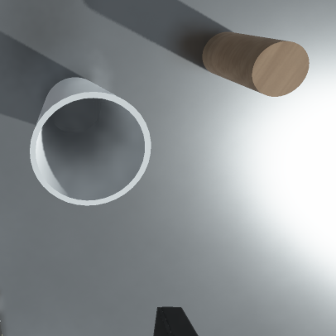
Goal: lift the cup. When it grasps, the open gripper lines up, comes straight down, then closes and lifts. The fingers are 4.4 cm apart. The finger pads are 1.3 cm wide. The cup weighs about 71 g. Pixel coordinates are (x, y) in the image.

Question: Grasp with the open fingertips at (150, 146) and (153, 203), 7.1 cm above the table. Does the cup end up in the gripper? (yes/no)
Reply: no
